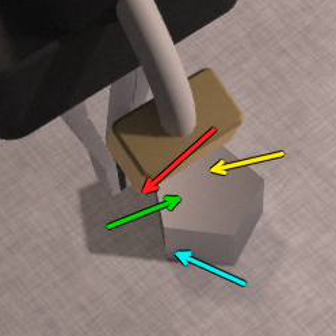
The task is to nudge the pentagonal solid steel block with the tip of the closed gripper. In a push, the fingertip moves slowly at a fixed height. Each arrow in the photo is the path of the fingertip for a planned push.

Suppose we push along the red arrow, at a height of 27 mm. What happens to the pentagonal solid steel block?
It slides, and turns counterclockwise by about 15° (seen from above).
